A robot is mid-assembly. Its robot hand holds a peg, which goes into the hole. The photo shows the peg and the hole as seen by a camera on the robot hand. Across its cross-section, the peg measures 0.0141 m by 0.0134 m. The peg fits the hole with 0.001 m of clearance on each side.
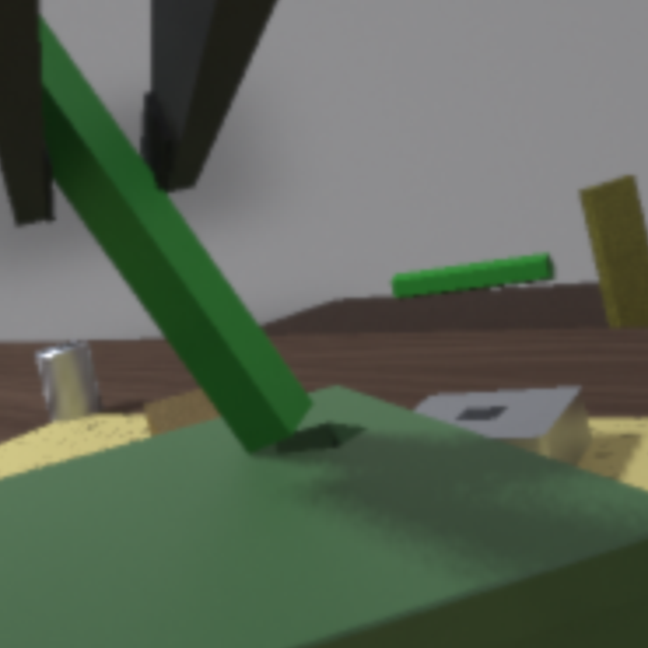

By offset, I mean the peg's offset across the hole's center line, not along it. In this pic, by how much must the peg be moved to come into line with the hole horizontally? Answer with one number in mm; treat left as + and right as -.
-6.1 mm
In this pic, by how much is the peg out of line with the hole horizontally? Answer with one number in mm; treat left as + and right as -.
+6.1 mm
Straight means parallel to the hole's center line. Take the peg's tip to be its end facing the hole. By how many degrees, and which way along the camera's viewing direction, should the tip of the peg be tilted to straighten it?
7° toward the camera
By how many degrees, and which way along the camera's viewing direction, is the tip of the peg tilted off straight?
7° away from the camera
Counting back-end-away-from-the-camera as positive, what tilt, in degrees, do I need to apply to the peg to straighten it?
7 degrees
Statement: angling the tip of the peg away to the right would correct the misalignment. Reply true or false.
false
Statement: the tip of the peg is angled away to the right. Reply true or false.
true
